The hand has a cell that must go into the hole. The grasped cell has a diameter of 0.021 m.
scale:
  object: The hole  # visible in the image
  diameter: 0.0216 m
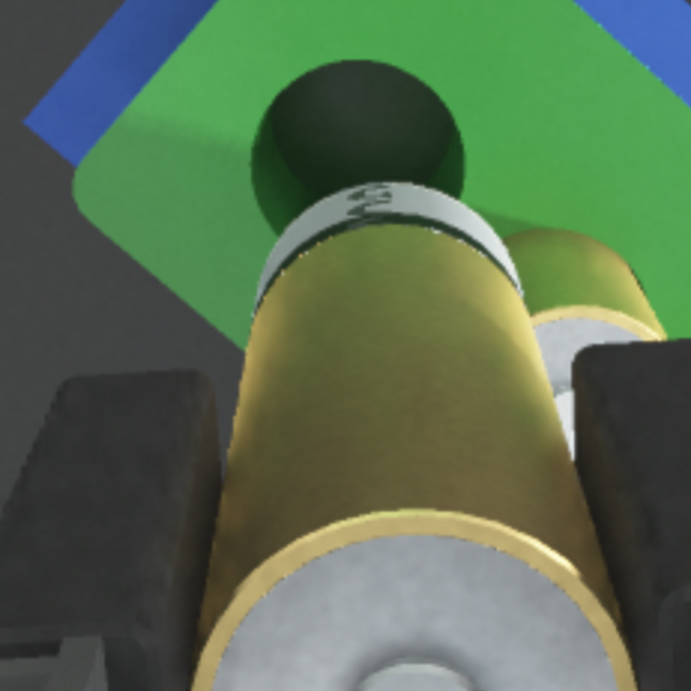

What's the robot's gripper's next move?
Swing the cell's tail end 2.4 degrees up in the image, pivoting on its tip. Shift the cell 3.2 mm left and 4.2 mm up in the image. Then push it straight in.
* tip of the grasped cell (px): [388, 311]
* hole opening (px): [357, 167]
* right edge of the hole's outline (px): [465, 166]
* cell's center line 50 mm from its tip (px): [404, 557]
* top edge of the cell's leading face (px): [388, 181]
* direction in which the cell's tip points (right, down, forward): [-0.03, -0.28, 0.96]
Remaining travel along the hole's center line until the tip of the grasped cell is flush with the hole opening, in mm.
Unclear when looking along the axis: about 33 to 54 mm. A look from the side would help.
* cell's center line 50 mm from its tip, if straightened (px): [387, 521]
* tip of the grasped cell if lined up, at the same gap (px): [348, 259]
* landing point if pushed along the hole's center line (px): [389, 208]
